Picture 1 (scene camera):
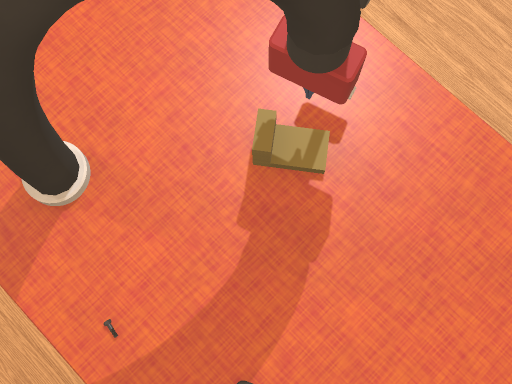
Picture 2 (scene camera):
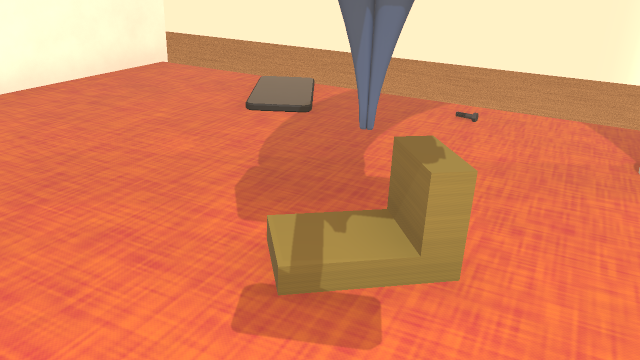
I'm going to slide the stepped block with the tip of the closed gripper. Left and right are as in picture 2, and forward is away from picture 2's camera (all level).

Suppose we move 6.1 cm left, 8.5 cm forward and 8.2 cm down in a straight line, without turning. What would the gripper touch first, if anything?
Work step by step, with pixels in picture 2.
Path of the gripper's tip: (366, 128) to (252, 208)
Height above the table: 9.2 cm to 1.0 cm
Nothing is in the way.
Answer: Nothing
